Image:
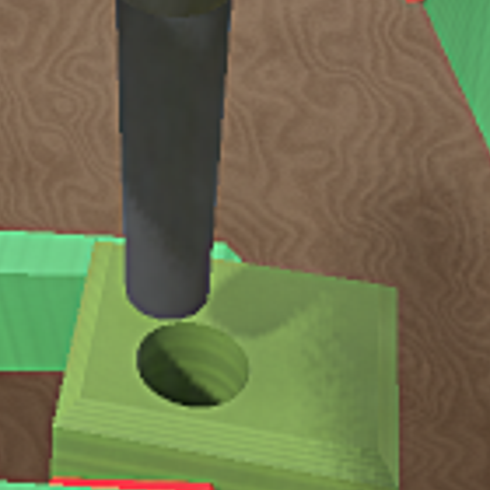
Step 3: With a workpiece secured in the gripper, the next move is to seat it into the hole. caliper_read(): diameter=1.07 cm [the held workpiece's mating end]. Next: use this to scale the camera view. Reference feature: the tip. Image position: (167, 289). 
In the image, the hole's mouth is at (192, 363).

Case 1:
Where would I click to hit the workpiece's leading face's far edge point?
(170, 260)
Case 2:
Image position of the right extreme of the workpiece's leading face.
(209, 294)
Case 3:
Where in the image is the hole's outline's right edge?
(249, 371)
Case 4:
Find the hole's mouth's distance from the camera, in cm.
18.1 cm
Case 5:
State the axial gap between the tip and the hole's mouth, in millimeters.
12.2 mm
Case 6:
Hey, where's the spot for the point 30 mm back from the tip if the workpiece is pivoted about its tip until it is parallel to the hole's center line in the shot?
(187, 53)
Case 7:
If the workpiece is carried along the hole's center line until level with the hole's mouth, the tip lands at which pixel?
(159, 373)
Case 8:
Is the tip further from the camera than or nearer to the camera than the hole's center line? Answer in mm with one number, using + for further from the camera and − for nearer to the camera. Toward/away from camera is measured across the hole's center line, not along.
-2.1
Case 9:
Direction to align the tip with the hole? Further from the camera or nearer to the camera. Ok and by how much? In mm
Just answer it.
Further, 2.1 mm
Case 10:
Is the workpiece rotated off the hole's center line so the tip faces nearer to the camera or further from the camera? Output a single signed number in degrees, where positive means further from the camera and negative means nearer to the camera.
+1
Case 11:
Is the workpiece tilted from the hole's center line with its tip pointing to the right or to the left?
Right
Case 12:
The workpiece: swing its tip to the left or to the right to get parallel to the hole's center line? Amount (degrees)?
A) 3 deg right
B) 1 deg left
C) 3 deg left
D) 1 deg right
C
